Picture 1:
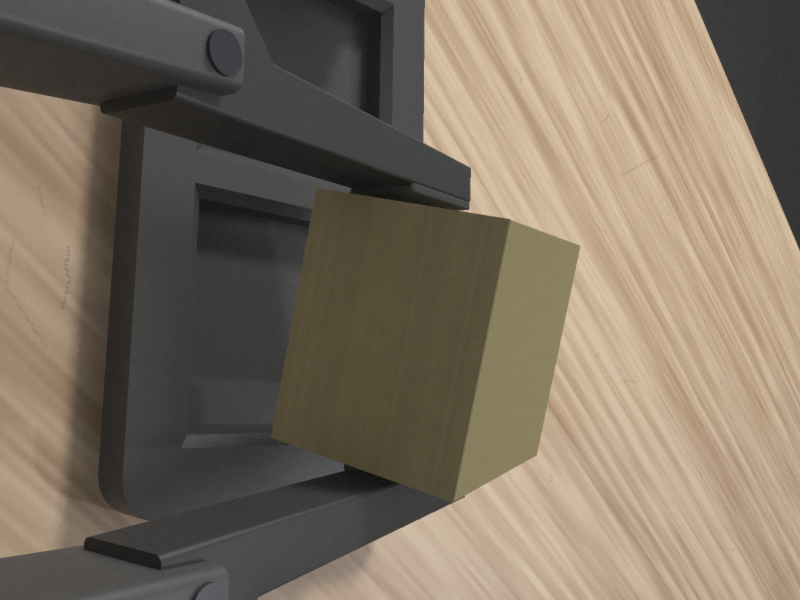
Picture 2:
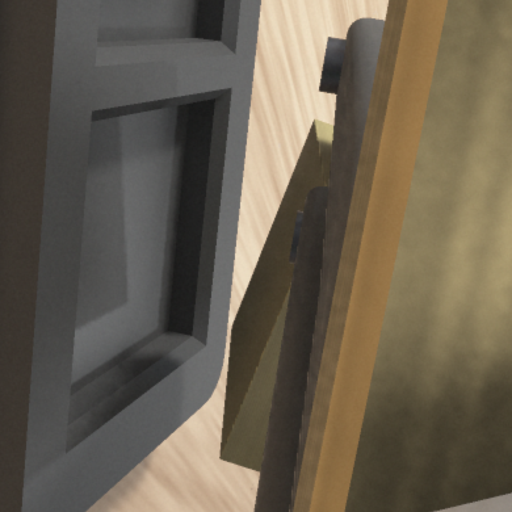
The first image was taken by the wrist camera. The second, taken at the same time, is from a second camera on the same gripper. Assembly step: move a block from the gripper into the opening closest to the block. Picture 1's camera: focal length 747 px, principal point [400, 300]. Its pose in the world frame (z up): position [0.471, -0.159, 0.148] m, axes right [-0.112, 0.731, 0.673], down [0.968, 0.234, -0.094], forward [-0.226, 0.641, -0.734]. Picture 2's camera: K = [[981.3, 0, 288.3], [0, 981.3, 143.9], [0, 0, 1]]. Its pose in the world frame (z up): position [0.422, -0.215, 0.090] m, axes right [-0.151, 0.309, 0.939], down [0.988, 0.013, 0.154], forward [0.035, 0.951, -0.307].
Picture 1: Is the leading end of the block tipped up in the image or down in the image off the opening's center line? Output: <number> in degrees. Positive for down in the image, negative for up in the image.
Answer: -18.2
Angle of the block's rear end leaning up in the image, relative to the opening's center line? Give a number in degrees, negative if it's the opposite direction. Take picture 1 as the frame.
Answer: -18.2
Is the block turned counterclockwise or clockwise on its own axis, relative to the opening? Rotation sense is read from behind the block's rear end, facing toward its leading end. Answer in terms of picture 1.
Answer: Counterclockwise
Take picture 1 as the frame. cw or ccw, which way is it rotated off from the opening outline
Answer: ccw
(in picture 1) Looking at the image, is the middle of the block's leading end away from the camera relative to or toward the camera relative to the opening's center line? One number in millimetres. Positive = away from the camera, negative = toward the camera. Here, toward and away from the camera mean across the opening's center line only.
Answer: 0
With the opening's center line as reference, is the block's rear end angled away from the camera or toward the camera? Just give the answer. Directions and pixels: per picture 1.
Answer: Away
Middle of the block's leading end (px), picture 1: [357, 314]
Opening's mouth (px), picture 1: [299, 323]
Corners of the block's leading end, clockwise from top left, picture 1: [315, 187], [425, 218], [388, 410], [270, 437]
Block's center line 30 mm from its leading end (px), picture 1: [520, 355]
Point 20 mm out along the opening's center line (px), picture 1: [365, 315]
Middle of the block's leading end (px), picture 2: [271, 272]
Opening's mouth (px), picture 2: [158, 248]
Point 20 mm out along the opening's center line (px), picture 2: [283, 274]
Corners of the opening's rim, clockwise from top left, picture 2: [98, 125], [226, 100], [202, 338], [74, 433]
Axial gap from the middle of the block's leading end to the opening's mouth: 18 mm
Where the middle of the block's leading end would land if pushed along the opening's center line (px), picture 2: [157, 248]
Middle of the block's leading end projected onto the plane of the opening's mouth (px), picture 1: [296, 322]
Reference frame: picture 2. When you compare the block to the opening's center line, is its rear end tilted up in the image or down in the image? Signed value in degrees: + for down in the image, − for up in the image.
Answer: 7.2
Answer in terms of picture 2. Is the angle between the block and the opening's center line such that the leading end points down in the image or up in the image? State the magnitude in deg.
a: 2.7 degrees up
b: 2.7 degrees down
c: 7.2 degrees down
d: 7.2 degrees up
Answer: d
